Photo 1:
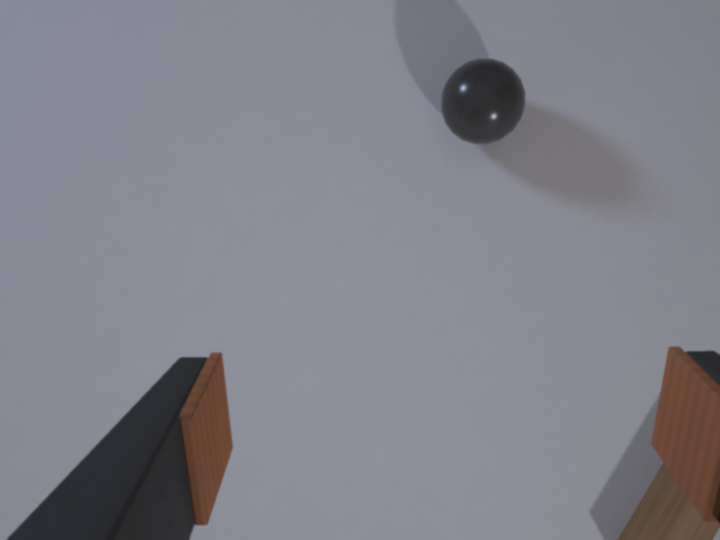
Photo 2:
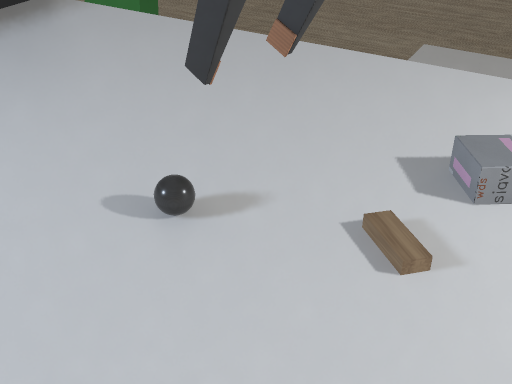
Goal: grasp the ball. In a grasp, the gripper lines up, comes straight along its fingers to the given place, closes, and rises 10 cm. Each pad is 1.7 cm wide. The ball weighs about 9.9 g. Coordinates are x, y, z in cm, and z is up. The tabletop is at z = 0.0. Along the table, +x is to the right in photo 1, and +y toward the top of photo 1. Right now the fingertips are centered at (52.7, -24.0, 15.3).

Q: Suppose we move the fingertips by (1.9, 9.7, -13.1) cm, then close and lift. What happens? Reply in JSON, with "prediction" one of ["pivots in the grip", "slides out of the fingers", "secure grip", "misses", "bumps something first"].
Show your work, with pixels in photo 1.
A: Open fingertips: (366, 88) and (536, 84)
Their height above the table: 2.1 cm
Way in: clear.
The fingers overlap it by 1.3 cm from their tips.
Width at the pads: 3.0 cm
Once gripped, the pads press on it about 10° from head-on.
Weight: about 9.9 g
Center of mass: (482, 102)
The pads can hold that.
Answer: {"prediction": "secure grip"}

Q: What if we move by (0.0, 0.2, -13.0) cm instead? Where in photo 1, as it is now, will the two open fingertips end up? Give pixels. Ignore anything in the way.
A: (313, 343) and (488, 341)
